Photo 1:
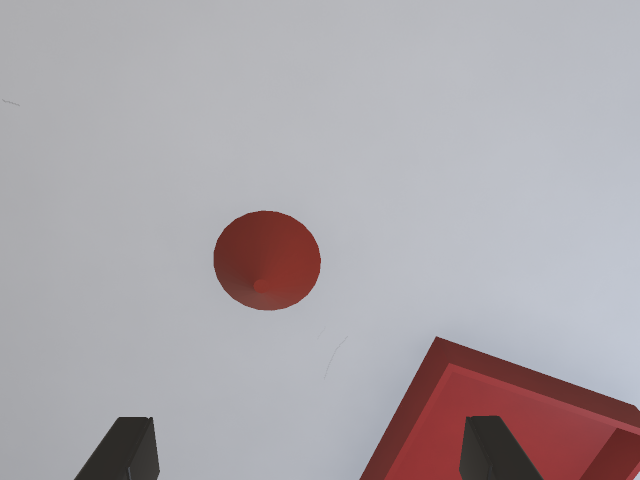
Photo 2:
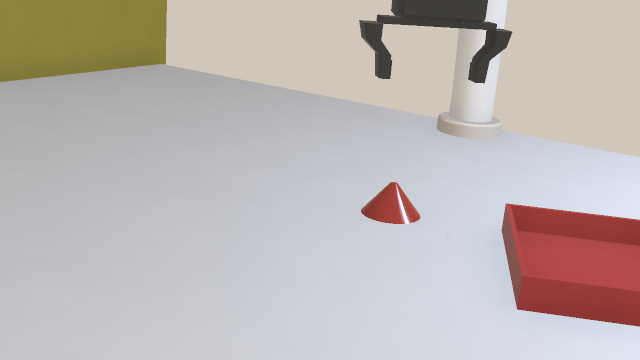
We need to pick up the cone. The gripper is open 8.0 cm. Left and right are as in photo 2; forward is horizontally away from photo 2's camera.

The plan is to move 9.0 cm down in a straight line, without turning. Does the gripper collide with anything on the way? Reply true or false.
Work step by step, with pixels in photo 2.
Path of the gripper's tip: [430, 79] to [418, 175]
Height above the table: 12.8 cm to 3.8 cm
Nothing is in the way.
Answer: false
